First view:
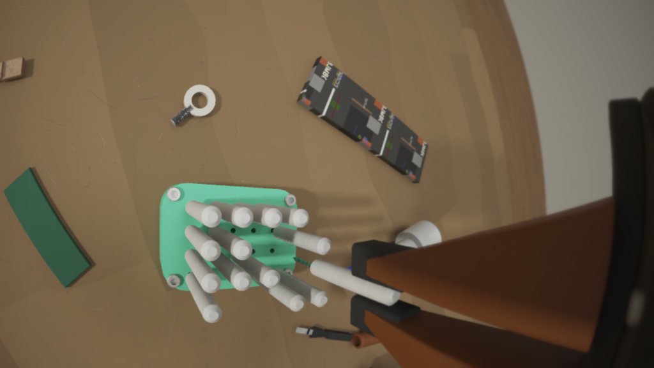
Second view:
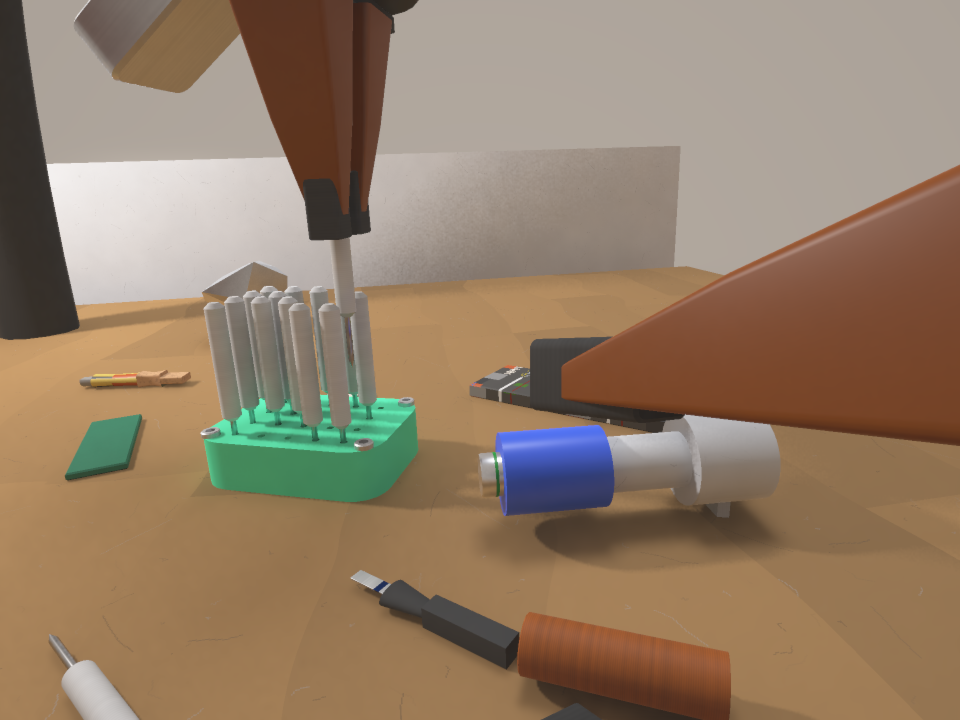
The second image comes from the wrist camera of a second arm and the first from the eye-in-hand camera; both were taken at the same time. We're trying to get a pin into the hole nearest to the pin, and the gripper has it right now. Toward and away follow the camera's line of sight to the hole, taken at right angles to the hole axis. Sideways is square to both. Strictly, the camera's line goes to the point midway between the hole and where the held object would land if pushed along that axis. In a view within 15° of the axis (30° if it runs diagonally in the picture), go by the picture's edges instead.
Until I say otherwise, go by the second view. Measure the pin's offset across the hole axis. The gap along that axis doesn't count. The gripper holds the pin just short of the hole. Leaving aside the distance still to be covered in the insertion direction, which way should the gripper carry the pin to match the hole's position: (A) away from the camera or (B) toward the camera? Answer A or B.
B
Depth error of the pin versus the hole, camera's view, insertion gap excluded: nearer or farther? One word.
farther
